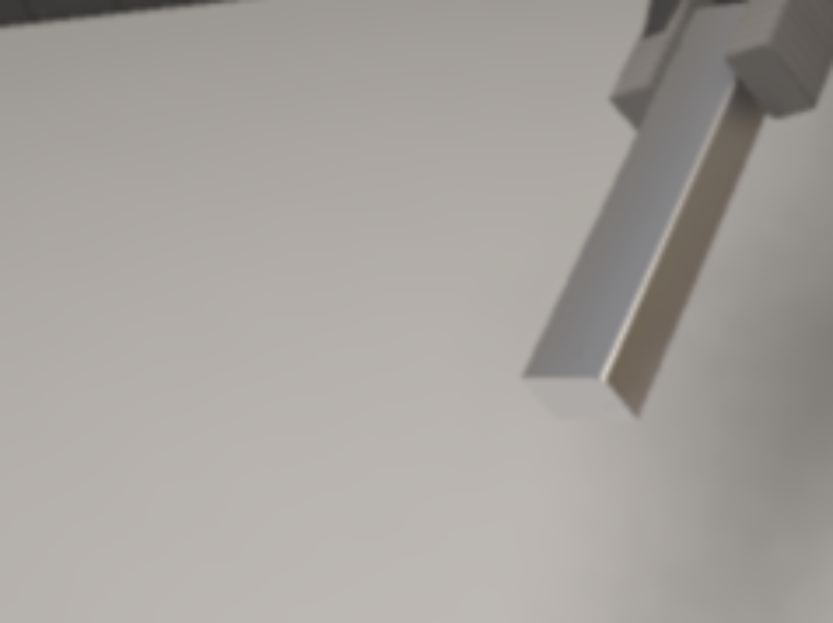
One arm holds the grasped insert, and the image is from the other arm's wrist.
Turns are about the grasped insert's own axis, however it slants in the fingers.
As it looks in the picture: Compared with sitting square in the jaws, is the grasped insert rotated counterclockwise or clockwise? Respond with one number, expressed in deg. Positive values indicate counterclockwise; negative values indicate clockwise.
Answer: -13
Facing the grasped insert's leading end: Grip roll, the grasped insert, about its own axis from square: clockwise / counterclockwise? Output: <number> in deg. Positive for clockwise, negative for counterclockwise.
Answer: 13
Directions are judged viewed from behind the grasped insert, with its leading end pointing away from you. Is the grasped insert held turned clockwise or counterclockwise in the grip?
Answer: Counterclockwise
